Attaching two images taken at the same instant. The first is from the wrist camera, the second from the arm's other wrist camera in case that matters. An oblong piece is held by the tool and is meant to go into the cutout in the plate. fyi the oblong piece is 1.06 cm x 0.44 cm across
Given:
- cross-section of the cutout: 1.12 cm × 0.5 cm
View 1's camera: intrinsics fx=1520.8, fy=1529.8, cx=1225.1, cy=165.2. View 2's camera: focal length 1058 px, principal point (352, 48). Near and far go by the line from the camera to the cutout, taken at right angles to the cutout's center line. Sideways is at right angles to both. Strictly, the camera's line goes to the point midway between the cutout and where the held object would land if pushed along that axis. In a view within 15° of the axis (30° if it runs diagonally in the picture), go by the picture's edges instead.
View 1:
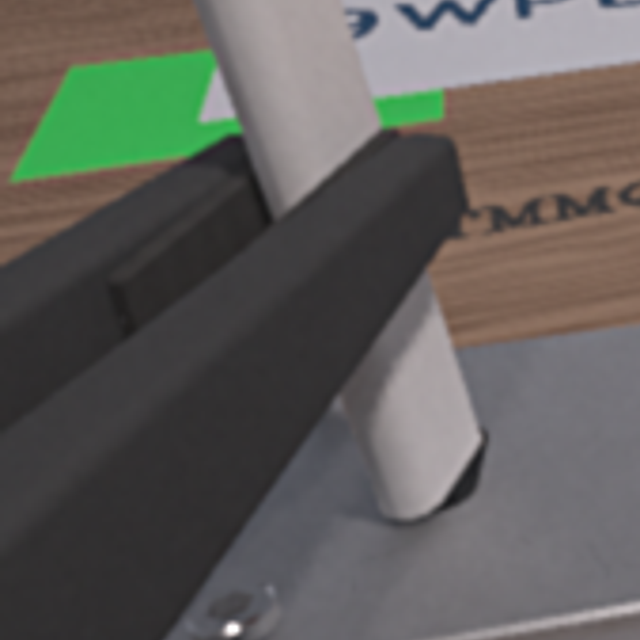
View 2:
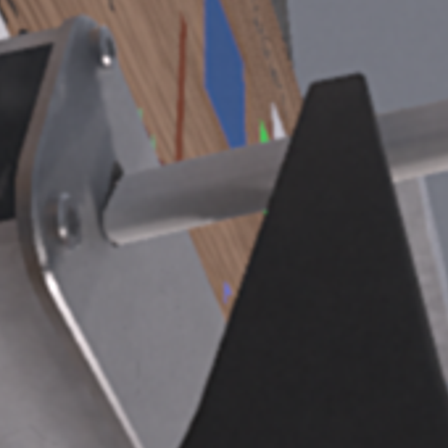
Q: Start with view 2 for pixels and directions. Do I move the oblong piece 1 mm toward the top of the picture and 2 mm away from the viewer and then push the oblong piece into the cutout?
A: Not yet. Tilt the oblong piece's back end 3° away from the viewer, pivoting on its tip. Turn it 16° anticlockwise, as seen from its back end. Then make that move, and push it straight in.

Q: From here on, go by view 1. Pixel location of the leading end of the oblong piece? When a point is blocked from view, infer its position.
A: (435, 479)

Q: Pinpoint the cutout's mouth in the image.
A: (448, 467)

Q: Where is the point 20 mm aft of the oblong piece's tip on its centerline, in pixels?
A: (358, 255)

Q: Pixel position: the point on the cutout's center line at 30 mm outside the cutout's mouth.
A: (359, 114)

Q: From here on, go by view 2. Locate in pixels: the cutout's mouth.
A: (116, 202)

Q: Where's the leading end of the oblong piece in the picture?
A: (115, 209)

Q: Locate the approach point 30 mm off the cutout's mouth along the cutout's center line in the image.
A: (392, 146)

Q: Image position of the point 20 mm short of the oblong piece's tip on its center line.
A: (299, 167)

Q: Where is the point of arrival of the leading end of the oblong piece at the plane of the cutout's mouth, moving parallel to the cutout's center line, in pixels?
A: (112, 210)

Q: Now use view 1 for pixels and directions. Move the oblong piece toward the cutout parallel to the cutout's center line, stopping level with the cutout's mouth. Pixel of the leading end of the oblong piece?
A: (436, 483)
